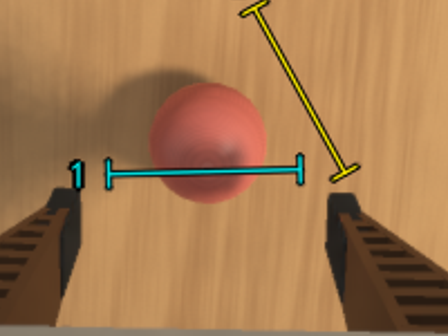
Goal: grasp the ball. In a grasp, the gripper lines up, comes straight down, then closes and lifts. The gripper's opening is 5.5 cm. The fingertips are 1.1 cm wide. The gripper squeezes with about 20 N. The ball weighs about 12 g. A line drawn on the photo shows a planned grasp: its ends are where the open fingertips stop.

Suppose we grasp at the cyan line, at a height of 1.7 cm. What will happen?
It's held firmly, and lifts cleanly.
